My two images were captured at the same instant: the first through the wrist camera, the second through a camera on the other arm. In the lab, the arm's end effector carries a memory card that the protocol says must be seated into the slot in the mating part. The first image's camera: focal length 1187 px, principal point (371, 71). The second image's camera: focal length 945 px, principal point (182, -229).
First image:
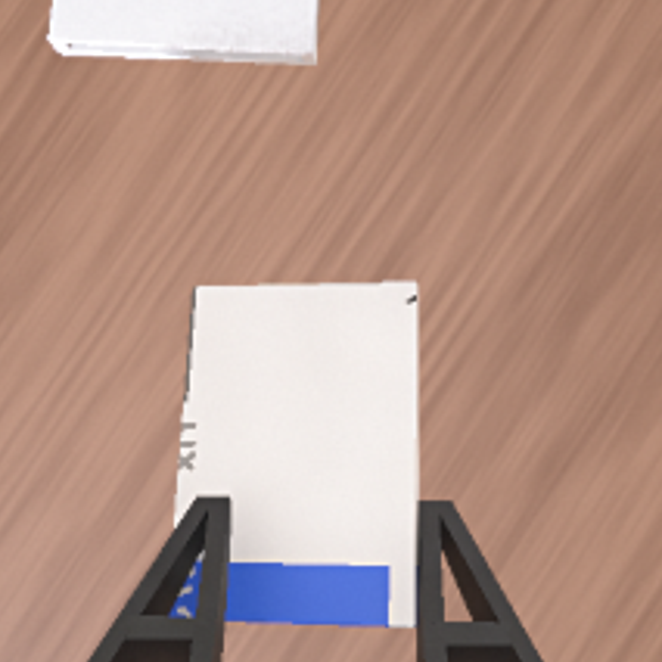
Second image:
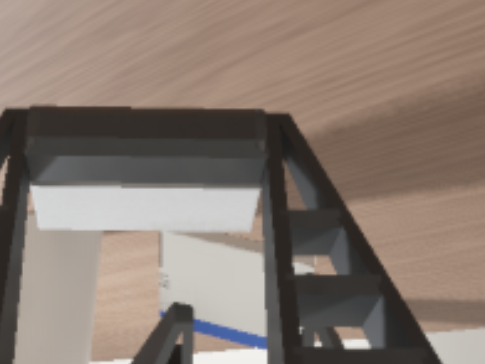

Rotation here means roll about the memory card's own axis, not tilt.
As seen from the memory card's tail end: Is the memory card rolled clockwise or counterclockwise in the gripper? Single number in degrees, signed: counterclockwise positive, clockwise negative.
+14
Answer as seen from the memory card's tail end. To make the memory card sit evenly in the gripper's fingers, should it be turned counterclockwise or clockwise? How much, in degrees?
14° clockwise
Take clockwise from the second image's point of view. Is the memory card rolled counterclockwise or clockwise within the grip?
Clockwise
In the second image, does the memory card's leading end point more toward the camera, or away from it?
Toward
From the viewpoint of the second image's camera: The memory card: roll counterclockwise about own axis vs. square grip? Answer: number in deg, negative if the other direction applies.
-14
